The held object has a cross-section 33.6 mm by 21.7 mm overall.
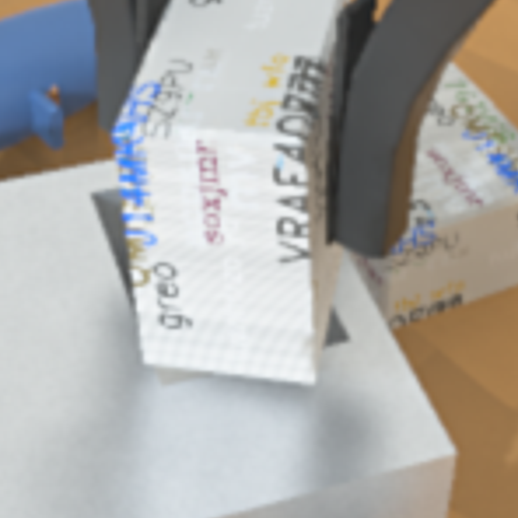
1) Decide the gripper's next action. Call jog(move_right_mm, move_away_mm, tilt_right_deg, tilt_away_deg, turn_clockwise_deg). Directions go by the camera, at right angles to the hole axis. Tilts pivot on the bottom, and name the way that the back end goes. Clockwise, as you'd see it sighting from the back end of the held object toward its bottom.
jog(-5.8, 4.6, 5, -1, -30)

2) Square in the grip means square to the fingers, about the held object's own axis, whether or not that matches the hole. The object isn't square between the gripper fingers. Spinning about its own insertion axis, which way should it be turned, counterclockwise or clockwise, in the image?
clockwise

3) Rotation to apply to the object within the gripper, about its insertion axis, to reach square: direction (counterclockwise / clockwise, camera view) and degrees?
clockwise, 22°
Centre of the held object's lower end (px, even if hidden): (255, 282)
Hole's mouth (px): (213, 262)
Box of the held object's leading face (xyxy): [153, 196, 346, 382]
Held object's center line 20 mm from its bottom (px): (247, 168)
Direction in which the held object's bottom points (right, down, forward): [0.06, 0.83, 0.56]
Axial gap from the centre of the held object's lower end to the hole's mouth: 1 mm
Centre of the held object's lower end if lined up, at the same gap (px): (213, 257)
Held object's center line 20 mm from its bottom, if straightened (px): (260, 169)
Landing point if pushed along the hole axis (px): (255, 288)
